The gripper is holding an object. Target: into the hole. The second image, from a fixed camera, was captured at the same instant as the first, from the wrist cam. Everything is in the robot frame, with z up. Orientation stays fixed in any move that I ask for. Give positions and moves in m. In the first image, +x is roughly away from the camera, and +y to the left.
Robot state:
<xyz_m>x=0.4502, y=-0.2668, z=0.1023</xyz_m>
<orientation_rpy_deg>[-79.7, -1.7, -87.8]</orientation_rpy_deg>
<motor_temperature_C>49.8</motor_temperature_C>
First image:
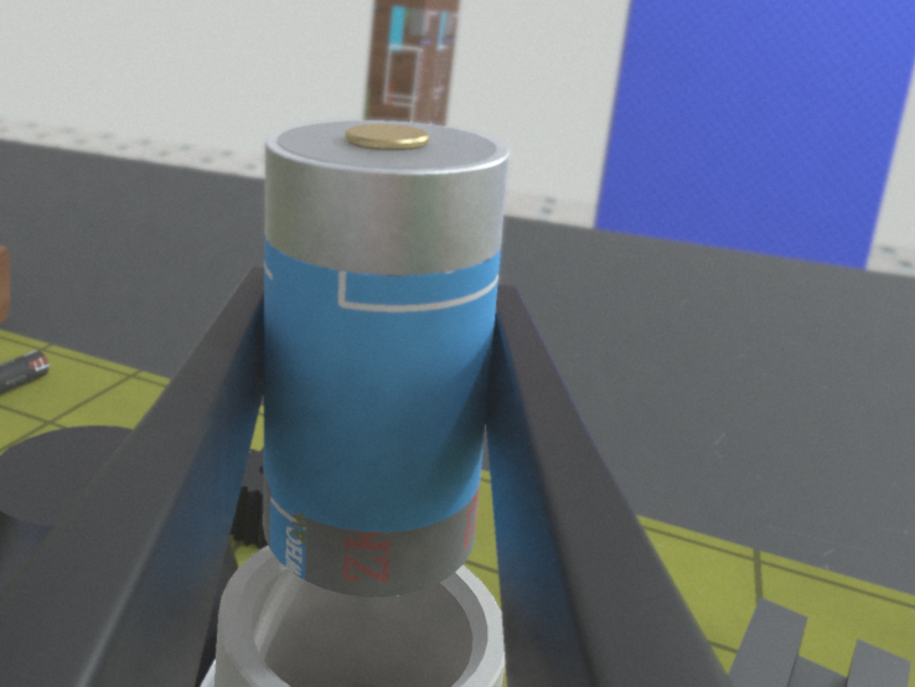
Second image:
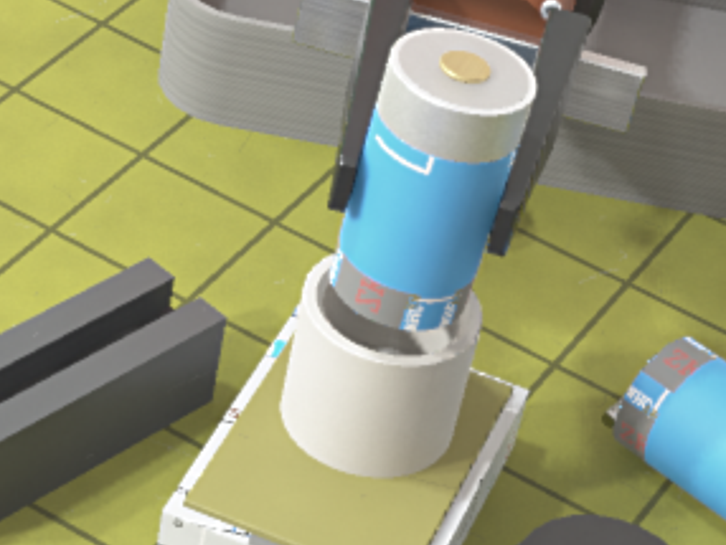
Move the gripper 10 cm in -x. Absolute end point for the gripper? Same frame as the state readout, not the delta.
x=0.3502, y=-0.2668, z=0.1023
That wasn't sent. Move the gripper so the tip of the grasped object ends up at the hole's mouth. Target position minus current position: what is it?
x=-0.0066, y=-0.0007, z=-0.0107
